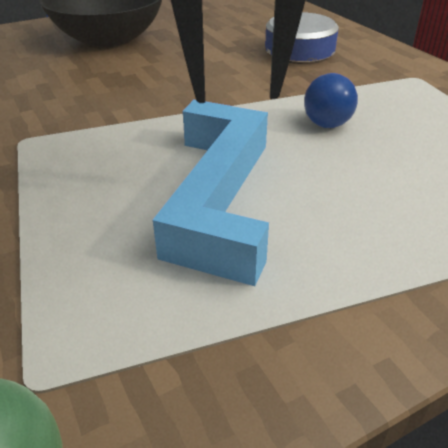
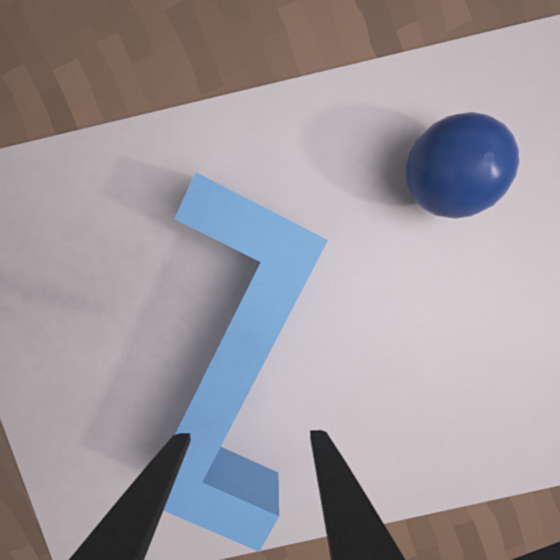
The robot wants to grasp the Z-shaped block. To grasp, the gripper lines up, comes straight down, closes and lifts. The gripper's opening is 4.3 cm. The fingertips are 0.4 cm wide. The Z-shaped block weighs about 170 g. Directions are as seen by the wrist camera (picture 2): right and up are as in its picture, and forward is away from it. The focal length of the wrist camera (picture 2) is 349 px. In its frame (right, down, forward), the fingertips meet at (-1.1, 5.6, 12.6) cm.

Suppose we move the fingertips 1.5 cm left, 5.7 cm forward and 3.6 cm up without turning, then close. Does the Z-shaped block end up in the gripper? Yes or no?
No

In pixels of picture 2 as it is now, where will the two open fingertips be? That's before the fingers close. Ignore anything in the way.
(189, 319) and (271, 317)

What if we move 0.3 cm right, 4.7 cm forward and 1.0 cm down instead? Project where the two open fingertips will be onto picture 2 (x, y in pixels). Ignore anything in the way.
(221, 414) and (308, 412)

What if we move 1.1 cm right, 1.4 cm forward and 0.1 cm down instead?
(228, 422) and (335, 420)
